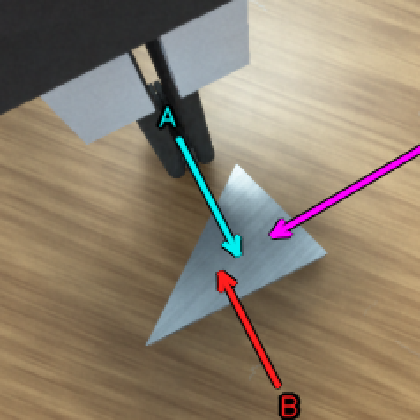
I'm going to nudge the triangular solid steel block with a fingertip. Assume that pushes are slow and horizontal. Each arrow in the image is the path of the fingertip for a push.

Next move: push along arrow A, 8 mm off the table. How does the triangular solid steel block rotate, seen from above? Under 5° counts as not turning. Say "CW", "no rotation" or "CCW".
CW
